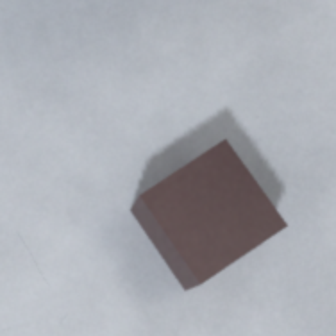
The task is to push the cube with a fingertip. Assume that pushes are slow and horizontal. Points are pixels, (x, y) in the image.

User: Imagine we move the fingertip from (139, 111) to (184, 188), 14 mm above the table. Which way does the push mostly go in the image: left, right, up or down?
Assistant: down

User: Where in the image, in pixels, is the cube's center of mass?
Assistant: (204, 217)

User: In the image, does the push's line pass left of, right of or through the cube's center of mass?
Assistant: Through it

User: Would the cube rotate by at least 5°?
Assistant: No.
